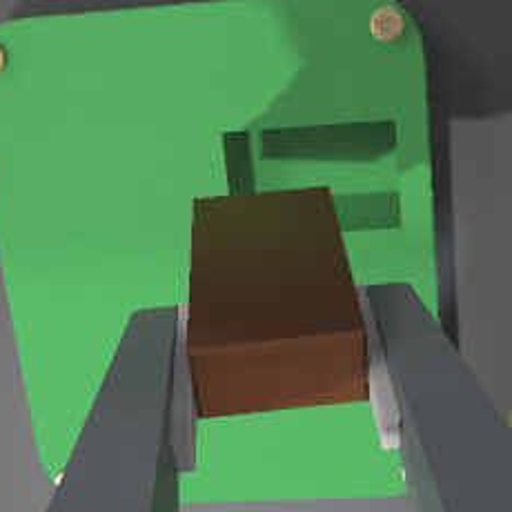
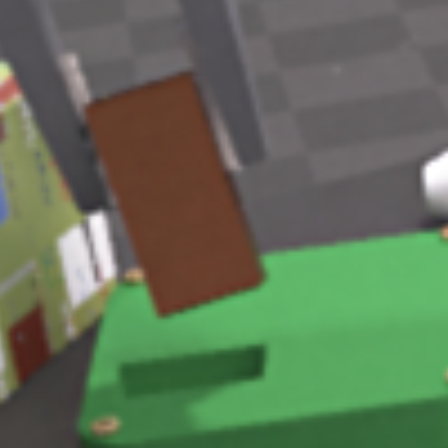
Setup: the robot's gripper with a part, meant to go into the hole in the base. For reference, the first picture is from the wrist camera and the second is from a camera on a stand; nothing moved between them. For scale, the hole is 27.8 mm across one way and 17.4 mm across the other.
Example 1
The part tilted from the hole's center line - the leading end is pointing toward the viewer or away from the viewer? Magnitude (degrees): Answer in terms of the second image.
toward, 15 deg
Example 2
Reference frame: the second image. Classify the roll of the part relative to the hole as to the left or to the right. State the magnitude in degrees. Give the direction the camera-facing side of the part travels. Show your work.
Across its leading end, its midline runs from (165, 315) to (262, 284)
Matched to the hole, that would run from (165, 316) to (263, 284)
So it's rolled about 1° to the left
So: left, 1 deg
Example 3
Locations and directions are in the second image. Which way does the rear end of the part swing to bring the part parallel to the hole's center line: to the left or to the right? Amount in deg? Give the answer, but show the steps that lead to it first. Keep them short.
Leading end at (214, 300)
30 mm back along its center line: (159, 145)
If it were straight, that would be at (185, 147)
The difference has a component of 24.7 px to the left
At about 5.6 px/mm, that's 24.7 / 5.6 = 4.4 mm
Its rear end leans asin(4.4 / 30) = 8° that way, so its leading end points to the right
So: right, 8 deg
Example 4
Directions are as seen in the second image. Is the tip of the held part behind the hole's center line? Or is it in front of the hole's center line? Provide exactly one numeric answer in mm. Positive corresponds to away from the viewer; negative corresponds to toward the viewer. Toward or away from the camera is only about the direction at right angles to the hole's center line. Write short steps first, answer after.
The second image: leading end at (214, 300), hole at (190, 371)
The first image: leading end at (264, 220), hole at (312, 180)
Let g be the gap along the axis, d the offset away from the second image's camera, and s the offset to the right in the second image
s ≈ 6.6 mm
In the second image it looks 12.1 mm out along the axis: 0.93 g + 0.37 d = 12.1
In the first image it looks -2.9 mm across the axis (right is positive): 0.7 d - 0.72 s = -2.9
Solving: g = 12.0 mm, d = 2.6 mm
So: 2.6
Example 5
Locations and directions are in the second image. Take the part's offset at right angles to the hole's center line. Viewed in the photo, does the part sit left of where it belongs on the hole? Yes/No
No
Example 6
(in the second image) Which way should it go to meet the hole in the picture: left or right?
Left
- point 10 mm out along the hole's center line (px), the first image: (304, 192)
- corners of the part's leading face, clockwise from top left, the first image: (198, 200), (324, 188), (328, 238), (205, 251)
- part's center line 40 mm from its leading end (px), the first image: (280, 371)
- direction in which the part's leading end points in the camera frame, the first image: [-0.11, -0.52, 0.85]
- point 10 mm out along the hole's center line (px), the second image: (181, 321)
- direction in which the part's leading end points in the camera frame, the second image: [0.30, 0.94, 0.15]
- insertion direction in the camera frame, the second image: [0.10, 0.92, 0.38]
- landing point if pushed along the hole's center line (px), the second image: (225, 359)
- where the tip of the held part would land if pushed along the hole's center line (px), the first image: (276, 204)
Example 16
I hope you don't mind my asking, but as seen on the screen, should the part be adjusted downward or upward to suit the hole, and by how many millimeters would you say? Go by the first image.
Upward, 3.9 mm
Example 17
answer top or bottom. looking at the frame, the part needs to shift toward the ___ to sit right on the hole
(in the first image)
top
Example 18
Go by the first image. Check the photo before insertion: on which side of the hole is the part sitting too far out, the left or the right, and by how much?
The left, 5.9 mm
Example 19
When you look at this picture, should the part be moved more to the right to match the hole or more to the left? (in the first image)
right
